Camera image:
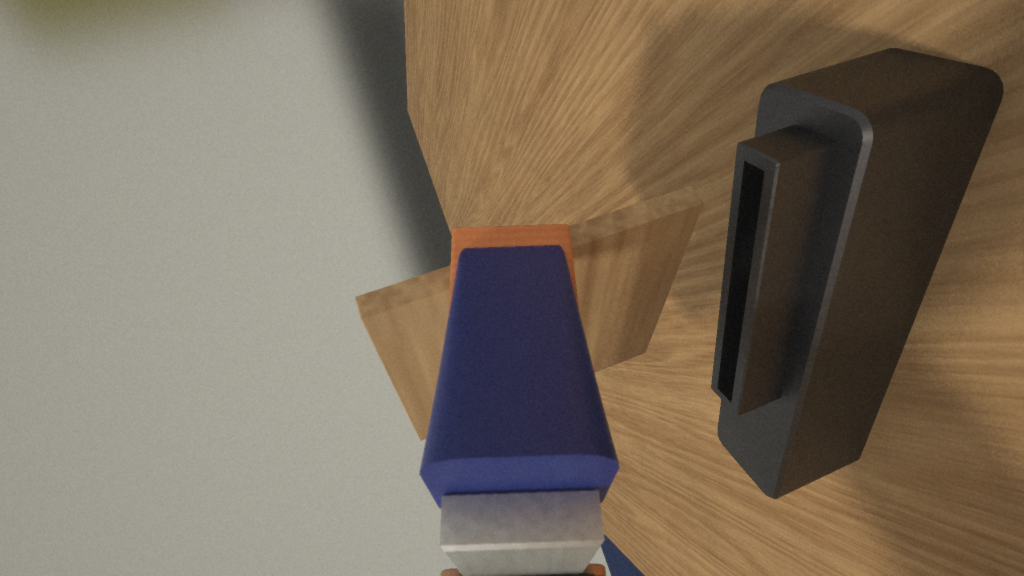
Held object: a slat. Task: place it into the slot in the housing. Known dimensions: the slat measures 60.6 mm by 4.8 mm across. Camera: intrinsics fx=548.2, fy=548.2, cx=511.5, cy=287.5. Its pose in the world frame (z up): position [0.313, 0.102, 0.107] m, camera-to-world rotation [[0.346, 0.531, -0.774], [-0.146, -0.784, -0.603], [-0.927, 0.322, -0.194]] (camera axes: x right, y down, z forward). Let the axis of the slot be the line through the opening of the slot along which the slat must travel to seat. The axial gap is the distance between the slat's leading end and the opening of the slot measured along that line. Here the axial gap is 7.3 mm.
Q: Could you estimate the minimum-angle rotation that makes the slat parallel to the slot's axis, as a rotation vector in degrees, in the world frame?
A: [0, 0, 0]
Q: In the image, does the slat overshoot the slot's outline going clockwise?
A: Yes.
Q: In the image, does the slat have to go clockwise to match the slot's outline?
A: No.
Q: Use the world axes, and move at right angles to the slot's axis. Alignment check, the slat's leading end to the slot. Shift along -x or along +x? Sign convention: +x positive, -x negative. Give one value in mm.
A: +16
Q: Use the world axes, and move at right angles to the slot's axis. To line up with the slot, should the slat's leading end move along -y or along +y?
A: +y
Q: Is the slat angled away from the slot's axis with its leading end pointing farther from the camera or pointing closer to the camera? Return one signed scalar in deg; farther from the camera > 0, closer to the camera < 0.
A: 0
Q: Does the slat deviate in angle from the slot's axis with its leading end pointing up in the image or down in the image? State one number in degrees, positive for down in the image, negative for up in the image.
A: 0
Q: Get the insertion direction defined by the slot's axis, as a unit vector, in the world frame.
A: [0.00, 0.00, -1.00]
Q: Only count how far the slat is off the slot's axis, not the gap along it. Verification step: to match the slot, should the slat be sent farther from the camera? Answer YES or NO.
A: NO
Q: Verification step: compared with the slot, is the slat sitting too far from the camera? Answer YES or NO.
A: YES
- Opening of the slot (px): (736, 298)
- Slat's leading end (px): (664, 284)
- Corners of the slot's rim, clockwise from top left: (744, 160), (764, 171), (731, 403), (717, 388)
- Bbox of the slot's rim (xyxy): [717, 160, 764, 403]
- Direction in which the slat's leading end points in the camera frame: [0.93, -0.32, 0.19]
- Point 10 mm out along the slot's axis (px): (695, 314)
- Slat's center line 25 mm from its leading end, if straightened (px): (567, 320)
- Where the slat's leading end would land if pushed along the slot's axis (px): (691, 274)
